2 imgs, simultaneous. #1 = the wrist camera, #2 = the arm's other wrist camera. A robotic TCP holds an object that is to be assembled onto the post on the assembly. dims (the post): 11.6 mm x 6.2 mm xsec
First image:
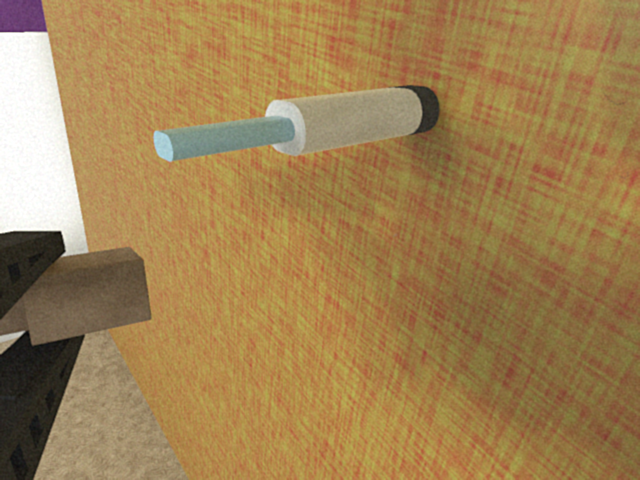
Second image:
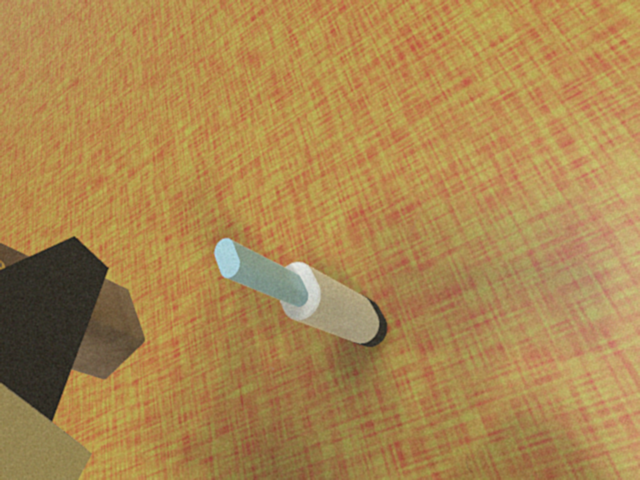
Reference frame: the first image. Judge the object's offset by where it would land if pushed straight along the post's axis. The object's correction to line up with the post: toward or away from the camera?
Toward

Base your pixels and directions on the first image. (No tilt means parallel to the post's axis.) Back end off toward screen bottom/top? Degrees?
Toward screen top, 6°

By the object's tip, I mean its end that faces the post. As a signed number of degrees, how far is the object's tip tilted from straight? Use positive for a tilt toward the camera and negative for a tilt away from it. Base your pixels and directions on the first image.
+6°

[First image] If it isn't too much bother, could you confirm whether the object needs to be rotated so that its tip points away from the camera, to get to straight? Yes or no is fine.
Yes

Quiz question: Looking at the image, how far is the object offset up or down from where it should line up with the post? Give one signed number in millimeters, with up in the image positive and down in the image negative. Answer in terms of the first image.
-29 mm

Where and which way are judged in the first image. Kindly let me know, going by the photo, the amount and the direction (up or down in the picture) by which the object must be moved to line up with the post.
Up, 29 mm

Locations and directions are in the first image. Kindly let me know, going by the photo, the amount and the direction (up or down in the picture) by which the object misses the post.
Down, 29 mm
